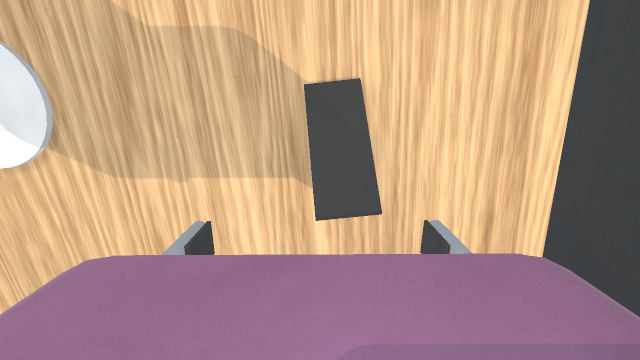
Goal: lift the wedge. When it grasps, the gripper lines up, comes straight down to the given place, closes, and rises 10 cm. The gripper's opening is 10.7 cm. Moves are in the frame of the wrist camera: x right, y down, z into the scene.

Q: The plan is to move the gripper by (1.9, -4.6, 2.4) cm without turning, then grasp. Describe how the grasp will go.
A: It's held firmly, and lifts cleanly.
